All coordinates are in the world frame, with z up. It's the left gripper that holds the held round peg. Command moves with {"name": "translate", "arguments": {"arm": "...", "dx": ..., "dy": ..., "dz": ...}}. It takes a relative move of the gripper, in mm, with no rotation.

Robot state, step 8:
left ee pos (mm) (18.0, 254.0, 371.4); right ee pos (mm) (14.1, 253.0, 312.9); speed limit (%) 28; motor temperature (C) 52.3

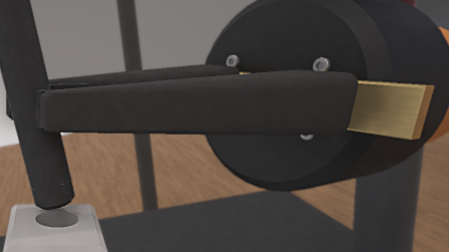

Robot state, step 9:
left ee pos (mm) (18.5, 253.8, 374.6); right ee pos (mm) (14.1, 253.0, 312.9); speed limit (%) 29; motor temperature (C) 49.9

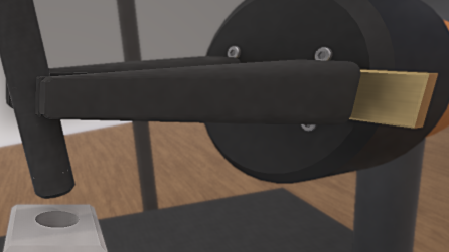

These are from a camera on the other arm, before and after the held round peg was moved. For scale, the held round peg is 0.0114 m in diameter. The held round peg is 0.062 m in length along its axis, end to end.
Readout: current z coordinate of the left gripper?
374.6
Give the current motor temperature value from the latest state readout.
49.9 C
